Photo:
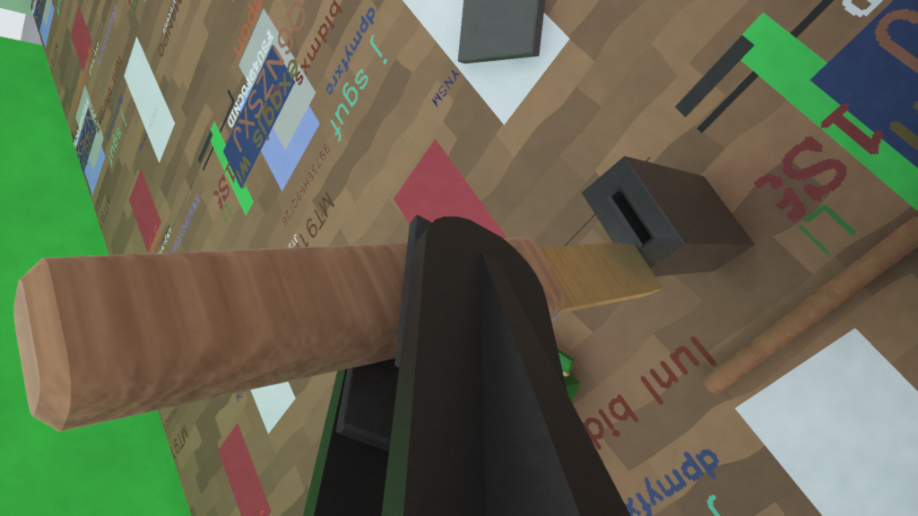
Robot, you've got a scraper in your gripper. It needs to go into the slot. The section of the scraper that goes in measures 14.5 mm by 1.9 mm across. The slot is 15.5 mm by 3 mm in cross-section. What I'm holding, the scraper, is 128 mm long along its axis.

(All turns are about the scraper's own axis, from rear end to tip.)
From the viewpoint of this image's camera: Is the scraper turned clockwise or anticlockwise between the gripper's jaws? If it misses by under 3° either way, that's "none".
Clockwise
